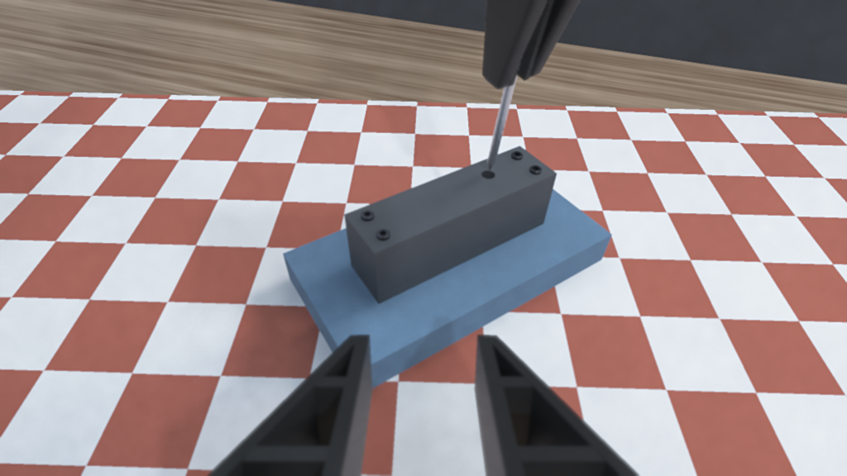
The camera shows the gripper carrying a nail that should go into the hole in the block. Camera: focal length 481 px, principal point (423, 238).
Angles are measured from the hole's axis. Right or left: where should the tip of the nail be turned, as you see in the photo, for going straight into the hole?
right
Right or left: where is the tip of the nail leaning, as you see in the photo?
left
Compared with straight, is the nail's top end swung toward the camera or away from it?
The top end is swung toward the camera.
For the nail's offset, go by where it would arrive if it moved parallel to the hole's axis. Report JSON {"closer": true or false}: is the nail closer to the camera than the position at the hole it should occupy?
{"closer": false}
